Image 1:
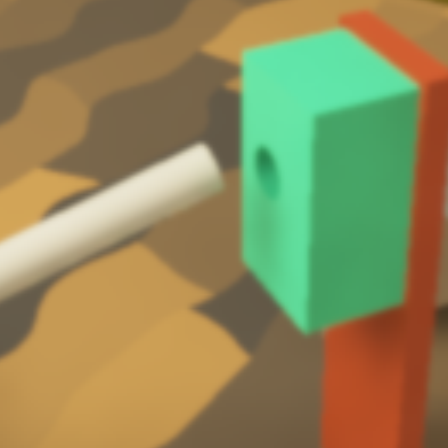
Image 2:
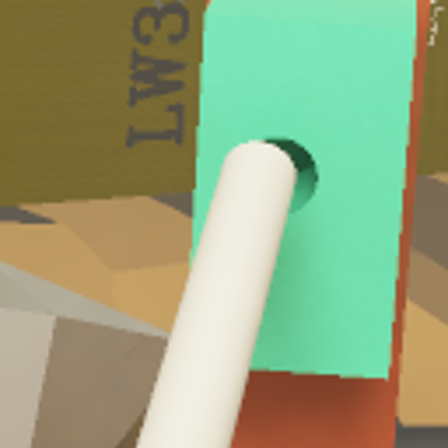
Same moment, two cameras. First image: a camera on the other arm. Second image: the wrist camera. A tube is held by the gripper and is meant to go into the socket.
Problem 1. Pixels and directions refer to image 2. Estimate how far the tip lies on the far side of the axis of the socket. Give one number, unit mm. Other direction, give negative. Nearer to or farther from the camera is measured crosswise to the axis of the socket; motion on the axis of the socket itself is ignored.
-3.0

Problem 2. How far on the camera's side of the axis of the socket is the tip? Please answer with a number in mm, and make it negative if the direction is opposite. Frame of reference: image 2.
3.0

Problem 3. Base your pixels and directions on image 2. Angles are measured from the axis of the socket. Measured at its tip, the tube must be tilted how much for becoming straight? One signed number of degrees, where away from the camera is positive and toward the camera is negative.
+17°

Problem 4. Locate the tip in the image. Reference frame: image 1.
[212, 166]

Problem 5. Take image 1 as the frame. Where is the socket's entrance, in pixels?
[267, 172]

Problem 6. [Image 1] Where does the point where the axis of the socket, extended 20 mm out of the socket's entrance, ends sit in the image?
[170, 198]

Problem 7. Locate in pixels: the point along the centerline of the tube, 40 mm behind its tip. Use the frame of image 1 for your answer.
[15, 264]

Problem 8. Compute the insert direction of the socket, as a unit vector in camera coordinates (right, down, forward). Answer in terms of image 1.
[0.90, -0.23, 0.36]

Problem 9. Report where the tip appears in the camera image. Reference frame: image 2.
[259, 173]

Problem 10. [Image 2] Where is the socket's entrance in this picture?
[277, 176]

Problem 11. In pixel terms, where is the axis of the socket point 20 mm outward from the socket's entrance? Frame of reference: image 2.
[265, 223]

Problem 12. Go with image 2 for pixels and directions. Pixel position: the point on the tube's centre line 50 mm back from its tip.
[187, 434]

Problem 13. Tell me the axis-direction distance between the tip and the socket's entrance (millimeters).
10.6 mm

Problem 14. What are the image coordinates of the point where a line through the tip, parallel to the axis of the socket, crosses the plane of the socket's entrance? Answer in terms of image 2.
[265, 150]

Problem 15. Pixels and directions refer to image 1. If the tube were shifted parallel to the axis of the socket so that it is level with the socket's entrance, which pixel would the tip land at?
[263, 153]

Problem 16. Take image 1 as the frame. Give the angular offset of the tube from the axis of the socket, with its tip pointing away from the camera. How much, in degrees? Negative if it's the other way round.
-12
